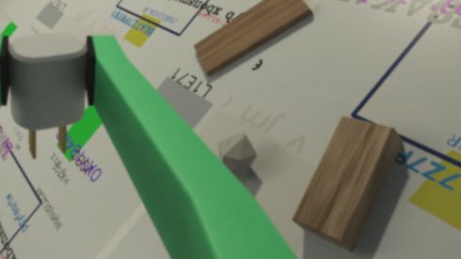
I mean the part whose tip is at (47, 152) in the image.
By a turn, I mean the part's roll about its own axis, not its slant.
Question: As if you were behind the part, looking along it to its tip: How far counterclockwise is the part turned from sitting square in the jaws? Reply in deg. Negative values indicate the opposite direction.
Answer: 16.1
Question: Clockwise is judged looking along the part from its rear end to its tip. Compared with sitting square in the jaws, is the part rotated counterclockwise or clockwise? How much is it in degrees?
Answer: 16.1 deg counterclockwise
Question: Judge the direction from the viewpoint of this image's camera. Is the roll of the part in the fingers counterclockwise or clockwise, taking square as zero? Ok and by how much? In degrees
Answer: 16.1 deg counterclockwise
